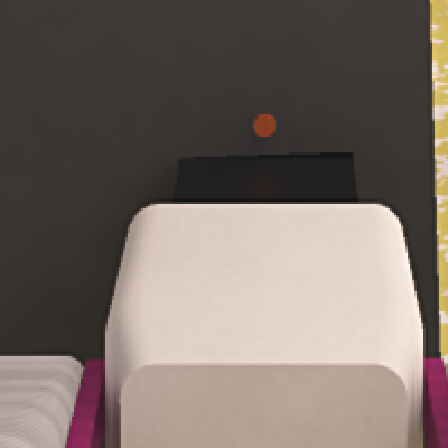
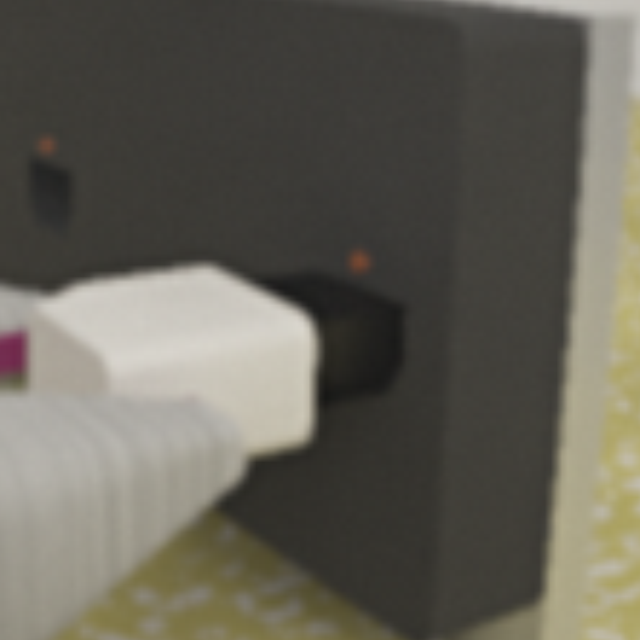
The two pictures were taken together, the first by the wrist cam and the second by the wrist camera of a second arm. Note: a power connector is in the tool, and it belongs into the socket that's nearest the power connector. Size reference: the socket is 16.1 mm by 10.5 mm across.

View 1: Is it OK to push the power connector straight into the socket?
Yes. It's lined up and straight, so guide it straight in.

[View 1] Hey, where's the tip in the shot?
[266, 210]

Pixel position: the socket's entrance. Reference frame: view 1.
[267, 211]

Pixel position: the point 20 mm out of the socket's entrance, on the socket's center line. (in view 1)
[267, 331]

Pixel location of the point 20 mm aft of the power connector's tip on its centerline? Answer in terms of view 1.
[265, 330]

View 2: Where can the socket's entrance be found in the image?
[357, 334]

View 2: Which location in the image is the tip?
[355, 333]

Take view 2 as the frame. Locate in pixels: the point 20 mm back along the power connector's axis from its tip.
[194, 362]

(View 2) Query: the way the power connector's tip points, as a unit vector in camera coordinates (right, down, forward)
[0.82, -0.14, 0.55]

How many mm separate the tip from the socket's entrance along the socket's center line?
0.2 mm

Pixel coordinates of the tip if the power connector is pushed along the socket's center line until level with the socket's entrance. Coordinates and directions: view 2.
[356, 333]

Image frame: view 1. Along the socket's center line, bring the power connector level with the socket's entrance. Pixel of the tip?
[266, 209]

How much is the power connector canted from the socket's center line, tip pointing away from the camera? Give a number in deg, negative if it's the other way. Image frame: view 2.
0

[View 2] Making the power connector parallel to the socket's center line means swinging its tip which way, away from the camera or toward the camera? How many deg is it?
0°
